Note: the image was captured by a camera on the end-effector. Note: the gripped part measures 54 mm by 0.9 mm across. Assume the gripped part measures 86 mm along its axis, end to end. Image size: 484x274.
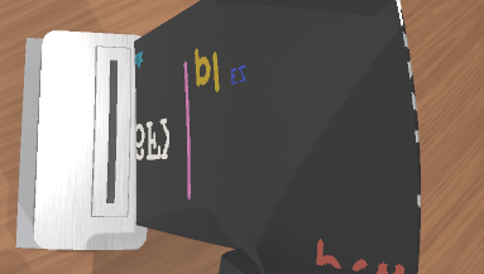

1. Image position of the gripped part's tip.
(137, 131)
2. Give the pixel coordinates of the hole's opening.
(112, 130)
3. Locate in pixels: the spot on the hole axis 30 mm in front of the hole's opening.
(129, 123)
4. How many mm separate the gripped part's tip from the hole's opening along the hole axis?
Can't tell exactly when looking along the axis: roughly 32 to 51 mm. A side view would help.
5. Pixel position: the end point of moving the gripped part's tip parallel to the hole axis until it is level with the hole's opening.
(109, 140)
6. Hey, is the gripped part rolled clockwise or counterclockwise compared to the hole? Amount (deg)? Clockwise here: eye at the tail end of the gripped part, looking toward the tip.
Counterclockwise, 1.6 deg
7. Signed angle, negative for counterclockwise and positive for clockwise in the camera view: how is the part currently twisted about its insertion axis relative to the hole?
-1.6°
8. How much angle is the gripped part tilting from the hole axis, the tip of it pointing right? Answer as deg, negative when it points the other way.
-12.0
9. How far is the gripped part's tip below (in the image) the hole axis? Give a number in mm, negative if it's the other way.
4
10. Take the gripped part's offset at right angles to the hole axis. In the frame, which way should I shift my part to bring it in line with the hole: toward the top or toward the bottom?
top
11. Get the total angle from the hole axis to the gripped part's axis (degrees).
12.0 deg
